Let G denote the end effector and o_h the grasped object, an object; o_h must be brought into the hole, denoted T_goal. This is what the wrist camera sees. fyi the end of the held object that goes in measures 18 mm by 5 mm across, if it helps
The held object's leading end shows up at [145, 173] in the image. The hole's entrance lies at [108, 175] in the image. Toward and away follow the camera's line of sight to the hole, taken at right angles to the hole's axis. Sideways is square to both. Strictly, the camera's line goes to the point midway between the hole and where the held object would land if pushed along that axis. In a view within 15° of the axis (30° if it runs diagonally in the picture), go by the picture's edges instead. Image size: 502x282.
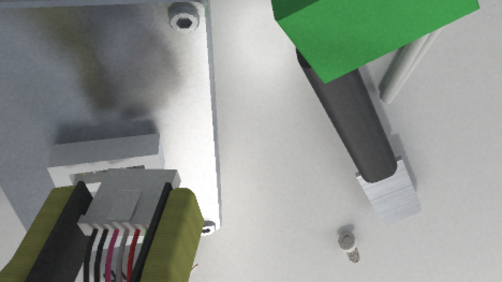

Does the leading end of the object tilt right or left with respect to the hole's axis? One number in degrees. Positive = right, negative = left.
15

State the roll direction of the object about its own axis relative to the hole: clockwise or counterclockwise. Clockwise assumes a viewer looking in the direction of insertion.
Counterclockwise

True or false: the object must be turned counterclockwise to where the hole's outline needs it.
False

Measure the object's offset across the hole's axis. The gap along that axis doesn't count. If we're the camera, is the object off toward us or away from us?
toward us

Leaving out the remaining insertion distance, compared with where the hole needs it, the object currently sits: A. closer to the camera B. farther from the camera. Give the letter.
A
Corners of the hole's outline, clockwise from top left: [68, 174], [144, 165], [146, 176], [72, 185]
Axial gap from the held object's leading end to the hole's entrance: 4.8 mm
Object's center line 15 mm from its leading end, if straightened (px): [139, 229]
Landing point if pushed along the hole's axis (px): [147, 158]
